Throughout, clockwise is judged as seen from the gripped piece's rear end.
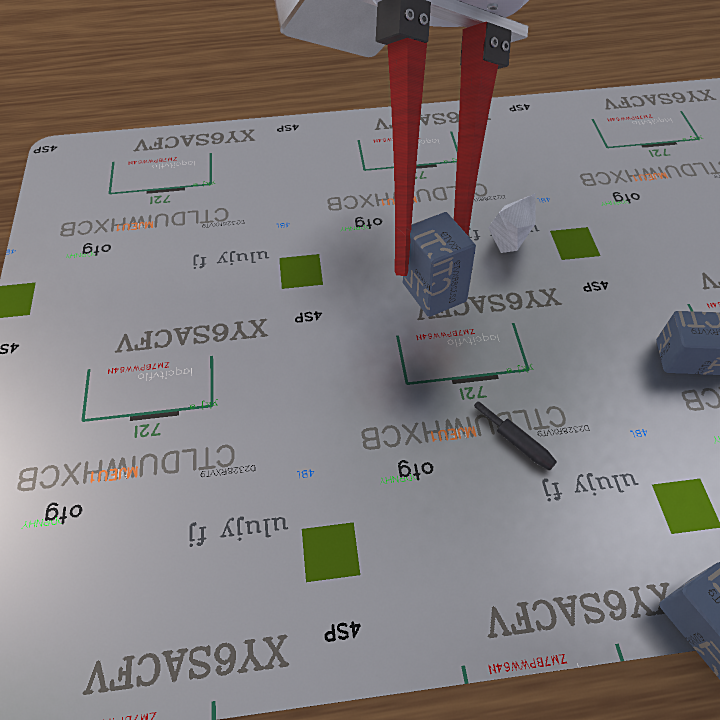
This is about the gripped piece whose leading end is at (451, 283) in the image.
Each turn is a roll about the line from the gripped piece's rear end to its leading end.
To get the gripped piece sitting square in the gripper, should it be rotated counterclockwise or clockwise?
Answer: counterclockwise

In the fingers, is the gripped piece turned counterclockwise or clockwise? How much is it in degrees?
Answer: 28 degrees clockwise

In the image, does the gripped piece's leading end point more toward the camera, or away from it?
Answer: toward
